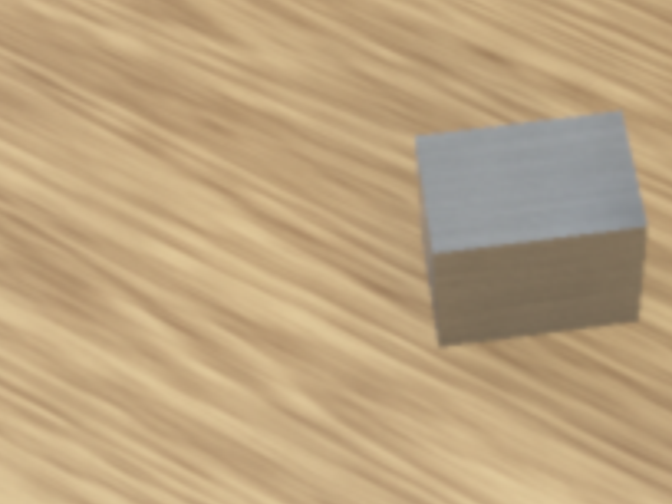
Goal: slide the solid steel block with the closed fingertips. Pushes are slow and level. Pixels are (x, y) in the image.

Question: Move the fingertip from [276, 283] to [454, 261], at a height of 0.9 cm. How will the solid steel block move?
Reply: It slides along with almost no turn.
